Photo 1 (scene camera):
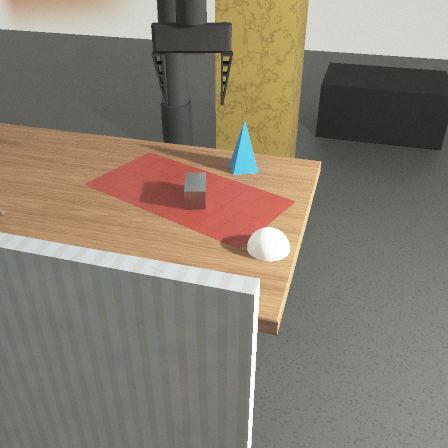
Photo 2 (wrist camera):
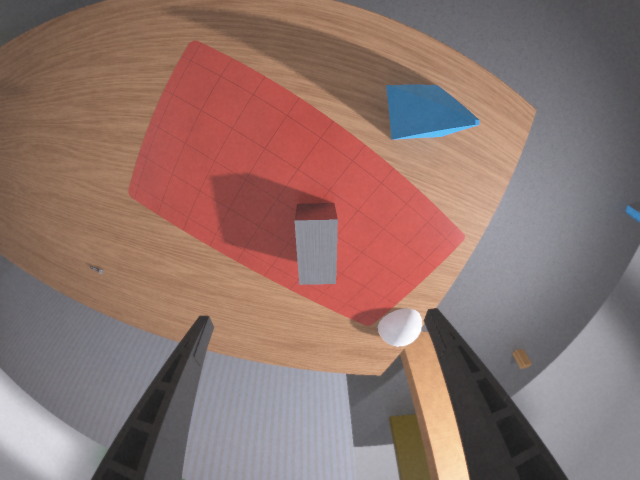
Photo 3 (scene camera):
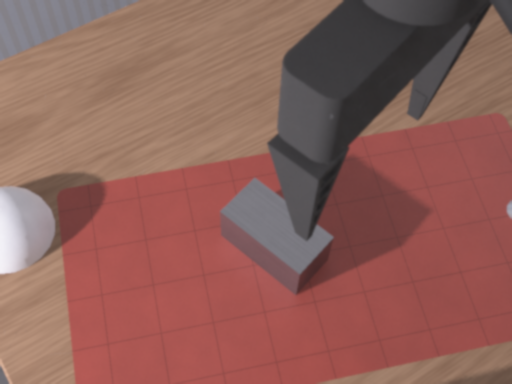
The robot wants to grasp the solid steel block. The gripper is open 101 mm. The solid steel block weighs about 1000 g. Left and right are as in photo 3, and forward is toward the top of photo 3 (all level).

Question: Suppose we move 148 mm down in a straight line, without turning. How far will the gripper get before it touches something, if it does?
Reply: All the way
